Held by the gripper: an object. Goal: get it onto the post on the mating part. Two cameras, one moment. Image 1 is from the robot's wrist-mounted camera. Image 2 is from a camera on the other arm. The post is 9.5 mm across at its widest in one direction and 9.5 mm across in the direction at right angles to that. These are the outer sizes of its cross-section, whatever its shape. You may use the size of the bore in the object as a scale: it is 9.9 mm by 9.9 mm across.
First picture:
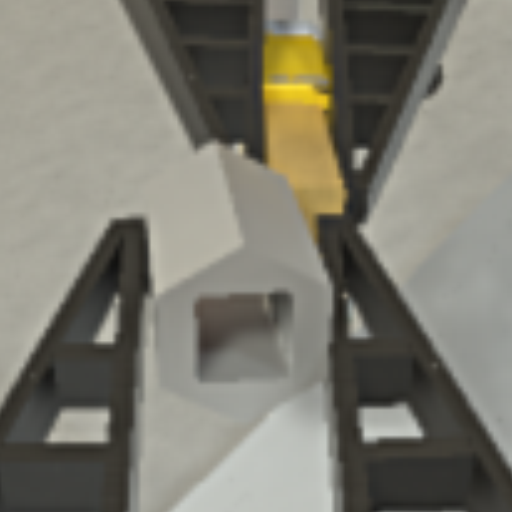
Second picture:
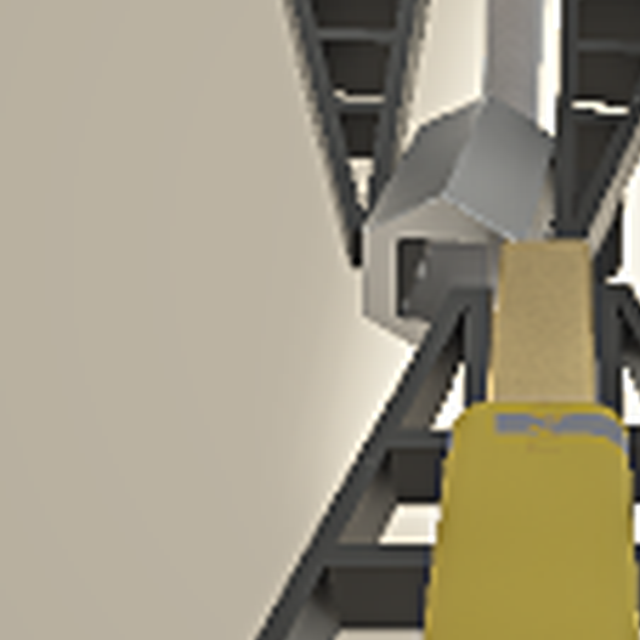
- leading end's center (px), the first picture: x=215, y=217
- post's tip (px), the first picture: x=305, y=221
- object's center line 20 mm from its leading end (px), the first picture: x=231, y=283
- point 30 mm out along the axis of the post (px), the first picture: x=322, y=327
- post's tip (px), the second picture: x=546, y=282
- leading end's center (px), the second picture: x=441, y=282
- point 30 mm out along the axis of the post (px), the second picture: x=550, y=175
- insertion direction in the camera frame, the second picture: [0.02, 0.42, -0.91]
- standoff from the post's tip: 1.0 mm
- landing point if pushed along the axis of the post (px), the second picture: x=440, y=286
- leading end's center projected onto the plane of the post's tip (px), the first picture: x=215, y=214

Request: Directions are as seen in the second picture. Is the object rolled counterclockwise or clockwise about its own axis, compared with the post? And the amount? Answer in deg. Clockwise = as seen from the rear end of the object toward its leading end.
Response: 3° counterclockwise

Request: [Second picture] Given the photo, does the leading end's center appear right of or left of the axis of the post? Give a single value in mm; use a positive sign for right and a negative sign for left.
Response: -11.1

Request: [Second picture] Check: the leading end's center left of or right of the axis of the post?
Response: left

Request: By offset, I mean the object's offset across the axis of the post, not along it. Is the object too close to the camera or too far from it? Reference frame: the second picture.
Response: Too far

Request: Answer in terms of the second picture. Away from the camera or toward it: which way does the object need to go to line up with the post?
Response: toward

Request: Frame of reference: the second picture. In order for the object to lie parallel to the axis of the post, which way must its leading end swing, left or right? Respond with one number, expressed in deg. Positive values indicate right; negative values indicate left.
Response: 5

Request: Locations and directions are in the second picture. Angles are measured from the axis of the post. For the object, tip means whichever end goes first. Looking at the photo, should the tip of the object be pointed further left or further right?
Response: It should be pointed further right.

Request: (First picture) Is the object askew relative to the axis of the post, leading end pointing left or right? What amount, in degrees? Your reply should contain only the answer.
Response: 5° left

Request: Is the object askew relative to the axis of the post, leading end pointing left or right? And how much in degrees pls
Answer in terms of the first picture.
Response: 5° left

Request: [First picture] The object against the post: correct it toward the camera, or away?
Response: away

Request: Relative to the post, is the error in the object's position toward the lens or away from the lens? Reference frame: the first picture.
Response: Toward the lens
